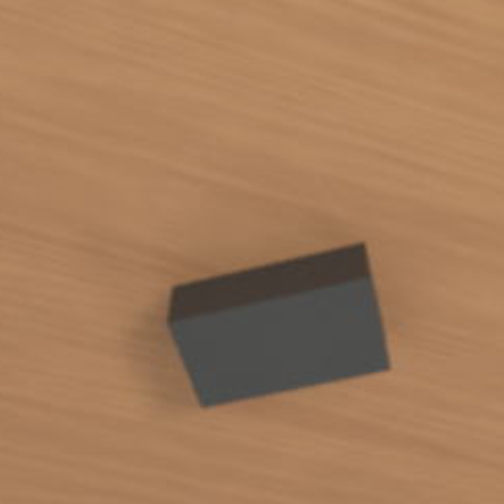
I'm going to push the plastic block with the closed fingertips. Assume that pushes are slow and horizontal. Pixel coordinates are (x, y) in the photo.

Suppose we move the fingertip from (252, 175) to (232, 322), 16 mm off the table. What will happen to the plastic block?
It slides, and turns counterclockwise by about 20° (seen from above).
